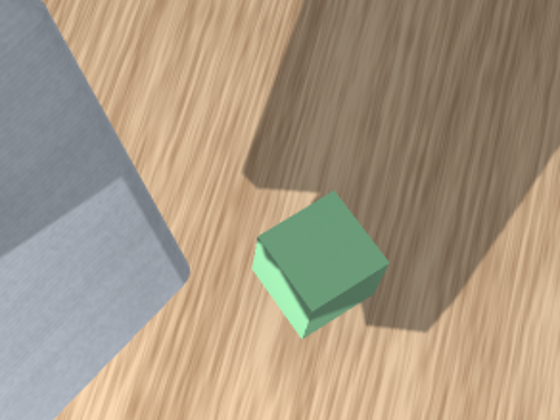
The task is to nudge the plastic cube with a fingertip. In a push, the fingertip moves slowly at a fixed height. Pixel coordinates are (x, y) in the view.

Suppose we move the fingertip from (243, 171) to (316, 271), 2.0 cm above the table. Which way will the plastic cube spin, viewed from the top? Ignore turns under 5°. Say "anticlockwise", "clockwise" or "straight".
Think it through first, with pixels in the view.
In the view, it goes mostly down.
The center of mass is at (317, 266). Projected to the push's height, it's at (320, 257).
The push's line passes left of the center of mass.
Pushing down, left of the center of mass, turns it counterclockwise.
Answer: anticlockwise
